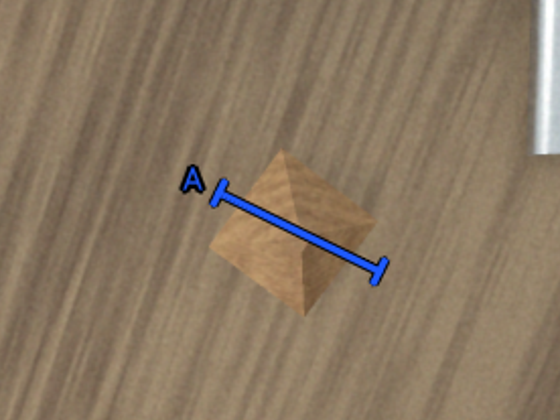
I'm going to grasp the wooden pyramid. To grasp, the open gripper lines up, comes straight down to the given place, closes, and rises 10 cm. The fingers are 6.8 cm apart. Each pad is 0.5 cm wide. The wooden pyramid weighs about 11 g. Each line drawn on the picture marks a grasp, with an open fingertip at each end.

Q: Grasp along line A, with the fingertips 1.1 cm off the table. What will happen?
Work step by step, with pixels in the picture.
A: Open fingertips: [219, 192] and [379, 271]
Way in: clear.
The fingers overlap it by 1.0 cm from their tips.
They meet a corner or a slope.
That's too steep for friction to hold.
Answer: It slips out of the fingers as they lift.
